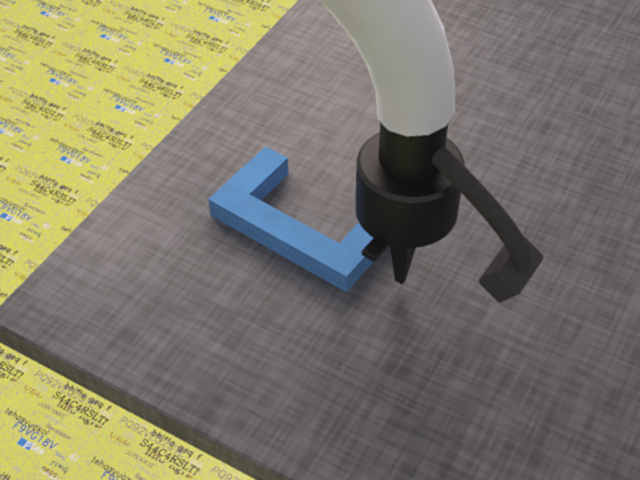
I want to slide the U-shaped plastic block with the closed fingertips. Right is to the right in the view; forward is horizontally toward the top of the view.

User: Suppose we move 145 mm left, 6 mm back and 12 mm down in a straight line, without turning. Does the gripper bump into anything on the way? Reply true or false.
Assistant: true
